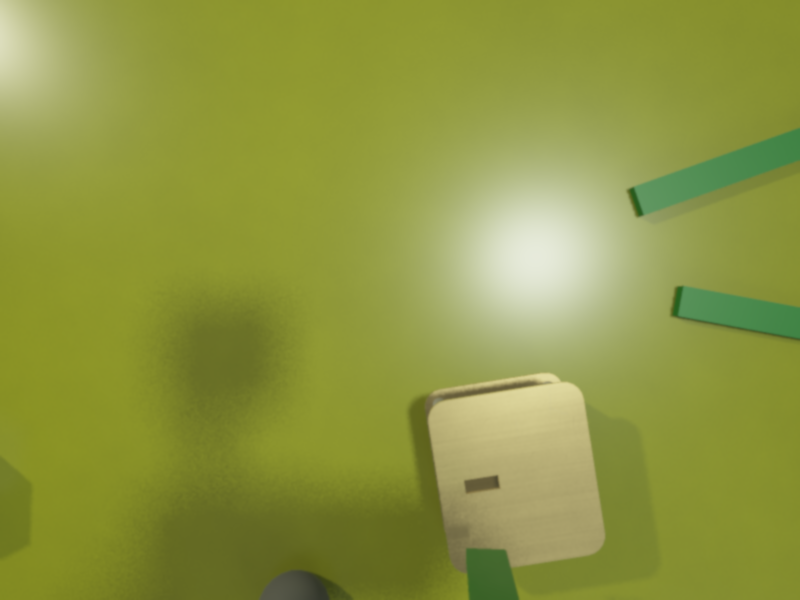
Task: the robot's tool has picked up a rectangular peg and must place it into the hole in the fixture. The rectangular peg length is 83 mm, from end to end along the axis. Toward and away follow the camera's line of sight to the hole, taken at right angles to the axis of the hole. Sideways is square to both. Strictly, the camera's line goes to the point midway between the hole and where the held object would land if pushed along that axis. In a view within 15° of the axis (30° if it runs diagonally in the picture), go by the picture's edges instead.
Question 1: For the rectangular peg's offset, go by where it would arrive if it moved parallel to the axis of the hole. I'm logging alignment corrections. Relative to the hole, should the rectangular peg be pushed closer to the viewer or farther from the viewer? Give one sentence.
It should be pushed closer to the viewer.
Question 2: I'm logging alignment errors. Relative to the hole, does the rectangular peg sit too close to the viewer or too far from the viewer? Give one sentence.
It sits too far from the viewer.
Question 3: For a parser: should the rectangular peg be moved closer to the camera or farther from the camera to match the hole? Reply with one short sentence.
It should be moved closer to the camera.
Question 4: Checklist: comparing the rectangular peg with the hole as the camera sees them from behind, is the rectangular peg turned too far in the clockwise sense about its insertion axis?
Yes
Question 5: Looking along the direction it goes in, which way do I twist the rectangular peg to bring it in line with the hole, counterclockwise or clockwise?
Twist it 9° counterclockwise.
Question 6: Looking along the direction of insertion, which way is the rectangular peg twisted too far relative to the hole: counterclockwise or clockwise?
clockwise
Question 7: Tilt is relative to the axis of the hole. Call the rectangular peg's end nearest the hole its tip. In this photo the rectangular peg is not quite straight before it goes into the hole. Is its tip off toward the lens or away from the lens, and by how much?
Away from the lens, 6°
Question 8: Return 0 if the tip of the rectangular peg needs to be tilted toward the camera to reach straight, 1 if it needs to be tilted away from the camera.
0
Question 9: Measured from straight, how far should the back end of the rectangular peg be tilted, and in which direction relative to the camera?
6°, away from the camera
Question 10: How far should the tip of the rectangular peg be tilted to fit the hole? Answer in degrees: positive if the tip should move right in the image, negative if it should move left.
-3°
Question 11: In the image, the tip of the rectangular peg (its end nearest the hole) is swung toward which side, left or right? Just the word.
right
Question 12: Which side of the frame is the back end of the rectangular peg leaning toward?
Left
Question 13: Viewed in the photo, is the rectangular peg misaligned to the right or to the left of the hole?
Left
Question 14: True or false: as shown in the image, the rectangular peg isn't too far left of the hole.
False
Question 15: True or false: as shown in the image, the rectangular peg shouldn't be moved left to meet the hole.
True
